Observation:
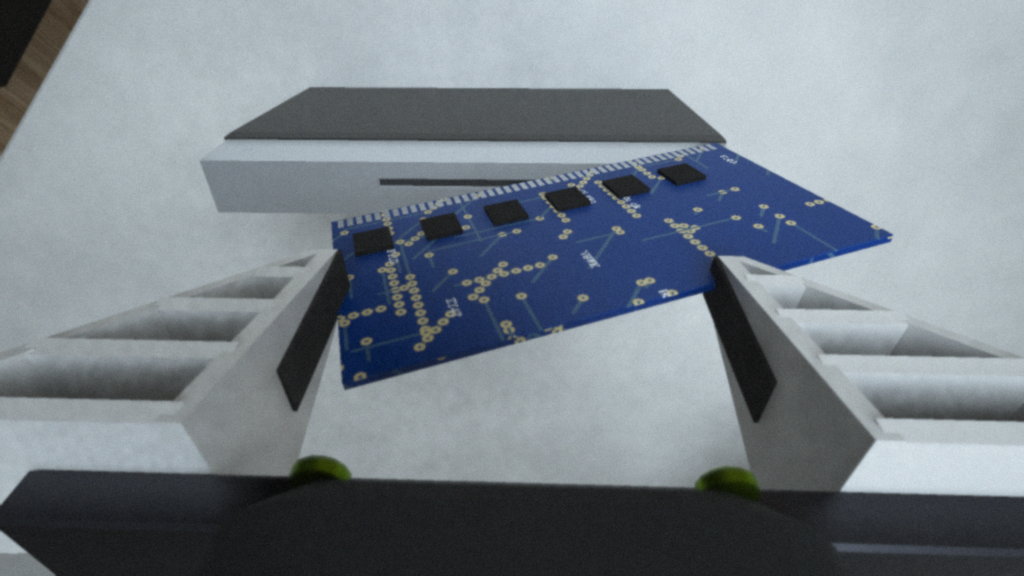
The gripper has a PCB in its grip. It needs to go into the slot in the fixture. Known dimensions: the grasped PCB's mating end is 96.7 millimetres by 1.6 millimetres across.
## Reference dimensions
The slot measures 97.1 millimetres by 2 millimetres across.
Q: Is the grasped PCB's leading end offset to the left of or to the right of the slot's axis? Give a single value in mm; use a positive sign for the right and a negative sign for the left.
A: -1.4
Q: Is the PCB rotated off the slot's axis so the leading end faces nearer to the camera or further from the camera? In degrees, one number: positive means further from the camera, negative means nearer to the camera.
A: 0
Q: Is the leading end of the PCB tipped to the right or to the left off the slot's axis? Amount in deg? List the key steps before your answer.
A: Leading end at [538, 181]
50 mm back along its center line: [642, 295]
If it were straight, that would be at [544, 312]
The difference has a component of 99.7 px to the right
At about 6.19 px/mm, that's 99.7 / 6.19 = 16.1 mm
Its rear end leans asin(16.1 / 50) = 19° that way, so its leading end points to the left
=> Left, 19°
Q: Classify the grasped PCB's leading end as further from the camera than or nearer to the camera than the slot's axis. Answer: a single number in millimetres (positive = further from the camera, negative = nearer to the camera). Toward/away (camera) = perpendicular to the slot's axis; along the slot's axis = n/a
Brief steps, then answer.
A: Leading end at [538, 181], slot at [543, 184]
Gap along the axis ≈ 26.3 mm
Pushed straight in, it lands at [536, 142]
Its miss has a component of 42.7 px nearer to the camera
Scale that way ≈ 3.3 px/mm
Offset = 42.7 / 3.3 = 12.9 mm
=> -12.9
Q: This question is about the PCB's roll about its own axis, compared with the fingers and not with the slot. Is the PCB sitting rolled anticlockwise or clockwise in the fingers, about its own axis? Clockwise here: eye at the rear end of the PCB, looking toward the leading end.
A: Anticlockwise
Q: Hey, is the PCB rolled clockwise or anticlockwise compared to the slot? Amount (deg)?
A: Anticlockwise, 4°
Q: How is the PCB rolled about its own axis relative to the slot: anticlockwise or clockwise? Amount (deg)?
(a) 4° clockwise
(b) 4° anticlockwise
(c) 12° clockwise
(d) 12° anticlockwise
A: b
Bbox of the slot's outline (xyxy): [386, 180, 703, 189]
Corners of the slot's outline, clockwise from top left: [386, 180], [703, 182], [701, 189], [387, 186]
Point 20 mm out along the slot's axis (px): [545, 216]
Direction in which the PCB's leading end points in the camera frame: [-0.30, -0.53, 0.79]
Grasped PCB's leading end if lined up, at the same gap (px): [546, 228]
